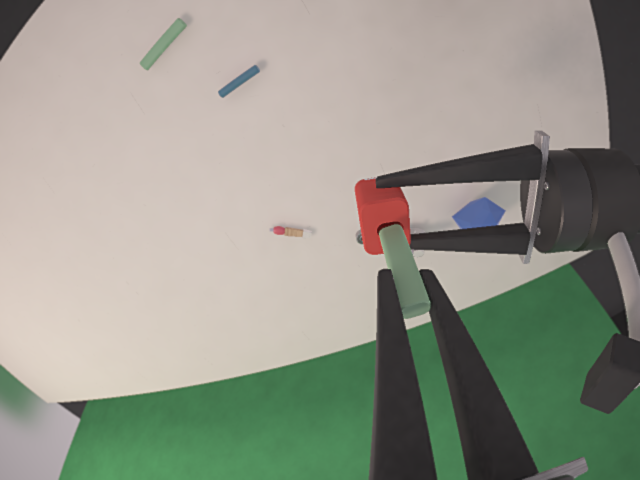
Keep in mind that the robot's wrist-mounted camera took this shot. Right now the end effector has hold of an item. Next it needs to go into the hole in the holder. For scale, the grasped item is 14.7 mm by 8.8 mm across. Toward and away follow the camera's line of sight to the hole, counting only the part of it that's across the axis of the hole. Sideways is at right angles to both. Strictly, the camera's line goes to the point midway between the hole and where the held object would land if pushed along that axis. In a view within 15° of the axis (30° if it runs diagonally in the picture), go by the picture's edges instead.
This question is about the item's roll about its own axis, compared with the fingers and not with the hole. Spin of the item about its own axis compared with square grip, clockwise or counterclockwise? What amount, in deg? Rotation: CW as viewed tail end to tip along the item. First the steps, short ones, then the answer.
Across its tip, its midline runs from (380, 235) to (401, 228)
Square in the fingers, that would run from (380, 231) to (401, 232)
So it's rolled about 23° counterclockwise
=> 23° counterclockwise
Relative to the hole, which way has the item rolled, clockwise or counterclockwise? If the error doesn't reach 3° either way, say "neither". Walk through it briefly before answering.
Across its tip, its midline runs from (380, 235) to (401, 228)
Matched to the hole, that would run from (380, 233) to (401, 230)
So it's rolled about 10° counterclockwise
=> Counterclockwise
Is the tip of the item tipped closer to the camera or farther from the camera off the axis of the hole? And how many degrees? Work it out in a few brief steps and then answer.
If it were straight, the item would be seen about 35° from end-on
It's seen about 32° from end-on
Its tail end leans 35 - 32 = 3° closer to the camera, so its tip points farther from the camera
=> 3° farther
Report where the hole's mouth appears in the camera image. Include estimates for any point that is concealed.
(390, 229)
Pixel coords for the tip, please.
(390, 231)
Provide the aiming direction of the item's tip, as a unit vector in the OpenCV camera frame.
[0.02, -0.52, 0.85]
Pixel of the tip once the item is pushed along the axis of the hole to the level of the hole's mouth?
(390, 229)
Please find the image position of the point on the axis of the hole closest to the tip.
(390, 231)
